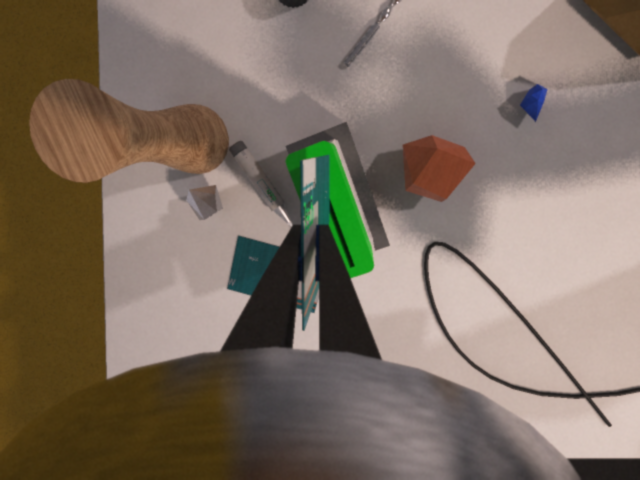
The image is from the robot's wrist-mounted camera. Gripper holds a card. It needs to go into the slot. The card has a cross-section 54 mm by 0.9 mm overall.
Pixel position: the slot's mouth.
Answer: (335, 221)
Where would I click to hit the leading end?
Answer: (328, 207)
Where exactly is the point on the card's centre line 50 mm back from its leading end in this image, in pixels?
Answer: (316, 226)
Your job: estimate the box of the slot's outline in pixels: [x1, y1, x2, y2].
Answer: [314, 172, 355, 268]
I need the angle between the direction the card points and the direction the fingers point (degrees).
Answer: 10.1°
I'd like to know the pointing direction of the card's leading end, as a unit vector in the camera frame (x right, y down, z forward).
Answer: [0.11, -0.23, 0.97]
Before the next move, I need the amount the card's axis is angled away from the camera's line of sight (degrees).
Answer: 10.2°
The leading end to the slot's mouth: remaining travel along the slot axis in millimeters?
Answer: Can't tell exactly when looking along the axis: probably 0 to 17 mm. A side view would help.
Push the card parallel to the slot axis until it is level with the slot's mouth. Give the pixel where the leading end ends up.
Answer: (330, 204)
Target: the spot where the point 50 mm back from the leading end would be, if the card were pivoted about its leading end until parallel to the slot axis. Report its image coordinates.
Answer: (318, 226)
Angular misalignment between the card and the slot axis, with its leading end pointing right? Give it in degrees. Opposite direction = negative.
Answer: 1.0
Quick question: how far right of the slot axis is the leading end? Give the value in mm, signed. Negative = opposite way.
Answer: -3.0
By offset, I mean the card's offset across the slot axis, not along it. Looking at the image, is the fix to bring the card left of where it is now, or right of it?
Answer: The fix is to bring it right.
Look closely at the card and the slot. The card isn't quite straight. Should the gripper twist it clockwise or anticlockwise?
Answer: anticlockwise
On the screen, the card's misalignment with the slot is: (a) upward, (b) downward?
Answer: (a) upward
